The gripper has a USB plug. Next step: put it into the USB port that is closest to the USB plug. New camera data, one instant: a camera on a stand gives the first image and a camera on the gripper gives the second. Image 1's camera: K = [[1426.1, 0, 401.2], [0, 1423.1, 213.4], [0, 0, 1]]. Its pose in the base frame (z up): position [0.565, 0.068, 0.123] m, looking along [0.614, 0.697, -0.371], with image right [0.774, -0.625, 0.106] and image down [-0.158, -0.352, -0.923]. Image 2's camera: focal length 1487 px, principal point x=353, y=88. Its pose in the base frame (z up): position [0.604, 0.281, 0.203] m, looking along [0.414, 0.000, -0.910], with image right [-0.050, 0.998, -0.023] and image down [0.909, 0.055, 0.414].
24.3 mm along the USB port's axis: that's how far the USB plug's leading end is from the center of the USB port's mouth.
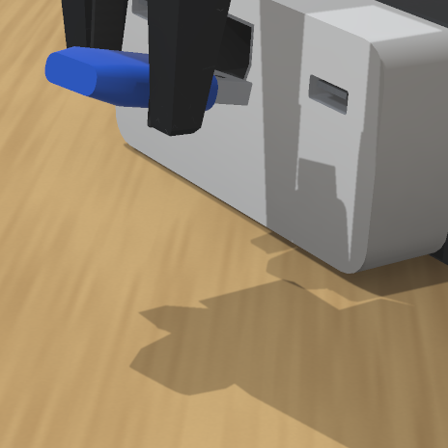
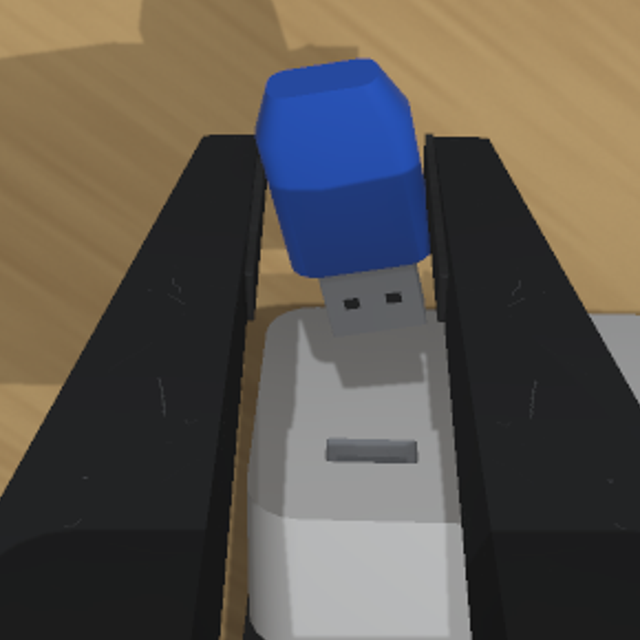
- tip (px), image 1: x=228, y=86
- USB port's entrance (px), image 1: x=328, y=94
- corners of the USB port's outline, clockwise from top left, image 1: x=310, y=73, x=348, y=91, x=346, y=115, x=308, y=97
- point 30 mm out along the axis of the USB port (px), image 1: x=203, y=113
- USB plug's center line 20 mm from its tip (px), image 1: x=152, y=80
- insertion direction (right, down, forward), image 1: [0.75, -0.17, 0.64]
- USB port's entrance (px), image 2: x=371, y=450
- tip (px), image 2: x=379, y=319
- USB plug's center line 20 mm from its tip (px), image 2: x=352, y=204
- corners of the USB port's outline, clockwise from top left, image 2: x=326, y=438, x=417, y=440, x=417, y=464, x=325, y=461
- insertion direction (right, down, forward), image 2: [-0.01, 0.91, 0.41]
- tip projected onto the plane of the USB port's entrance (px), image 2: x=375, y=471
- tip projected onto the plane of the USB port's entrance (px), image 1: x=328, y=72

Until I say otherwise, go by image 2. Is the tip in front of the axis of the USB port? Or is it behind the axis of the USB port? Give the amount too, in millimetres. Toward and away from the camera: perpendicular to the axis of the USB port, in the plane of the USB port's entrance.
4.4 mm in front

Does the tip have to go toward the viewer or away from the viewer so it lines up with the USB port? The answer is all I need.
away

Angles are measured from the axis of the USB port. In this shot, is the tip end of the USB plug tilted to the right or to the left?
It's tilted to the right.

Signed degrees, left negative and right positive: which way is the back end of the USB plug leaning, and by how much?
-10.5°

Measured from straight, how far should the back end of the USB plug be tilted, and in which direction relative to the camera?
13.3°, away from the camera

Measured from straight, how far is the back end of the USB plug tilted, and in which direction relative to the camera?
13.3°, toward the camera

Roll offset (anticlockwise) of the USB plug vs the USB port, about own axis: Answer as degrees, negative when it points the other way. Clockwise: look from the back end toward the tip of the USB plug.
1.7

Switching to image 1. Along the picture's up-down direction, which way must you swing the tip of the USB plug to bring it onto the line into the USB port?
Upward

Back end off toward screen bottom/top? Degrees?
Toward screen top, 8.1°
